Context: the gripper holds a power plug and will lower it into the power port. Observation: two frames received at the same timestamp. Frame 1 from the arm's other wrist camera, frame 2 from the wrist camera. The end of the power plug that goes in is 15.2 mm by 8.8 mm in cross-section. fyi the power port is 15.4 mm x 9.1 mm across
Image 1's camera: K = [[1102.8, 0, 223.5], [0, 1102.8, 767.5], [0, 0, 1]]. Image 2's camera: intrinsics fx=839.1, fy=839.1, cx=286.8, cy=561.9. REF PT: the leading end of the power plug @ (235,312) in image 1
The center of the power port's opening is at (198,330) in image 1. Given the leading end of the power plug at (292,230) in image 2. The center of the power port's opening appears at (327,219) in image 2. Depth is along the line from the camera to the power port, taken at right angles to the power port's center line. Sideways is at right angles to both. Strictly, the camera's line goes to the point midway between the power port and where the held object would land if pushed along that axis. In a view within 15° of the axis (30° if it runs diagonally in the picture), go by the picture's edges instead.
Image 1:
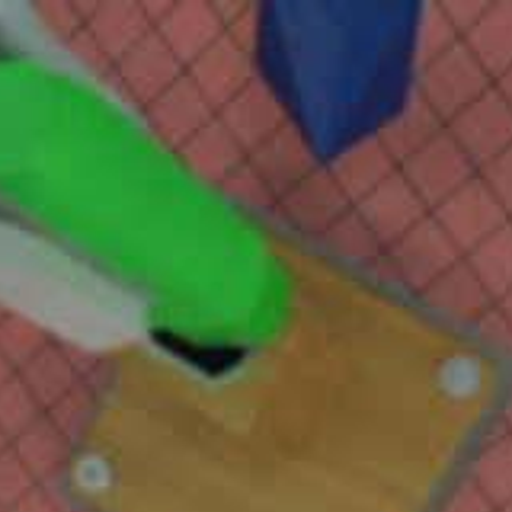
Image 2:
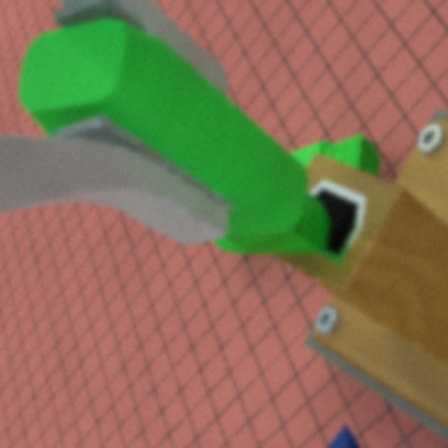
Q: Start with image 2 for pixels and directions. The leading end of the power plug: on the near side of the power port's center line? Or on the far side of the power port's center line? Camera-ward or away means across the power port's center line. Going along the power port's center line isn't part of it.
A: Far side
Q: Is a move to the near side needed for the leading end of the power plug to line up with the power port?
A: Yes
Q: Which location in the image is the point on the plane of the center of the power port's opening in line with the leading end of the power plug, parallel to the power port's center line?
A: (300,235)
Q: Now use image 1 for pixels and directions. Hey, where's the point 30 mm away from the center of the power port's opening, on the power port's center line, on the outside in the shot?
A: (118,277)
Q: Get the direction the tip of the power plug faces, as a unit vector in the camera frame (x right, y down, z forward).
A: [0.47, -0.04, 0.88]
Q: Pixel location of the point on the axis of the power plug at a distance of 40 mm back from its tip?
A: (56,186)
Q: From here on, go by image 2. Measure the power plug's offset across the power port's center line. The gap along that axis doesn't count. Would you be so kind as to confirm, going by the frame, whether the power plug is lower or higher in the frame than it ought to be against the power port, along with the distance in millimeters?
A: Lower, 5 mm
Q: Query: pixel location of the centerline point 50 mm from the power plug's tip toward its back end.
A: (89,80)
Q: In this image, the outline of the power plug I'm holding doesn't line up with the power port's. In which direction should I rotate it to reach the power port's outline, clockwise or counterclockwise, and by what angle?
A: Clockwise, 24.2°.
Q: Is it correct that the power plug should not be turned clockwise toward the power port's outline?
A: No
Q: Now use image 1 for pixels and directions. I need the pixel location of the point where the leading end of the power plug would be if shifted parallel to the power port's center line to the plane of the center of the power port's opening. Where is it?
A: (239,316)
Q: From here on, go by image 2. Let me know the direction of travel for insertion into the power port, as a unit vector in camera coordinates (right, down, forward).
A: [0.67, 0.18, 0.72]
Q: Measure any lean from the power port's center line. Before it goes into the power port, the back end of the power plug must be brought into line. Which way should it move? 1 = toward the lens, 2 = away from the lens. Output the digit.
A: 2
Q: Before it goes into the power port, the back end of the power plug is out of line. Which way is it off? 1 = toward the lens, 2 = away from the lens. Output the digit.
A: 1
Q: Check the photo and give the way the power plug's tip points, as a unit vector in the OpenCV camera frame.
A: [0.52, 0.04, 0.85]
